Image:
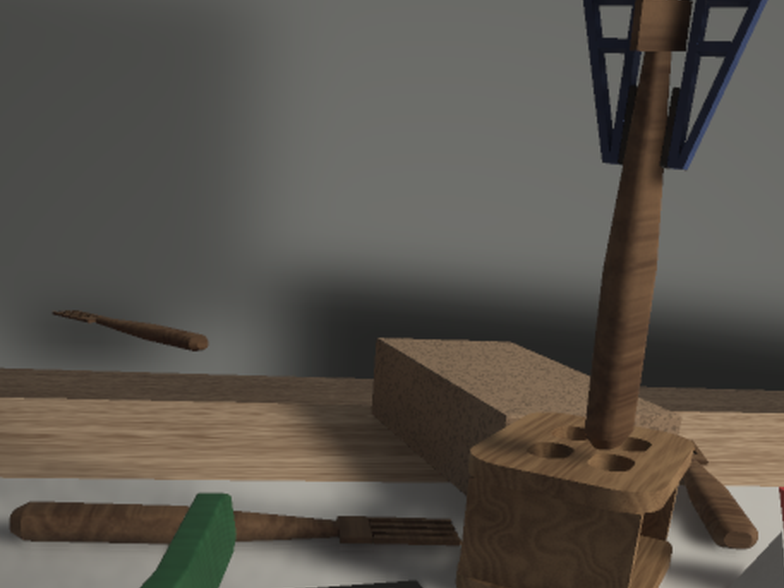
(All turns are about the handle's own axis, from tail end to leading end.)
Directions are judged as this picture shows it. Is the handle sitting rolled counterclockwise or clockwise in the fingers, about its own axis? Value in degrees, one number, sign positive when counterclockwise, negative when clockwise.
-24

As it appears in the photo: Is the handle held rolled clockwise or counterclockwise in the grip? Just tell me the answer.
clockwise

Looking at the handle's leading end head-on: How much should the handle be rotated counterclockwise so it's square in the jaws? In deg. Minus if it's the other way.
-24
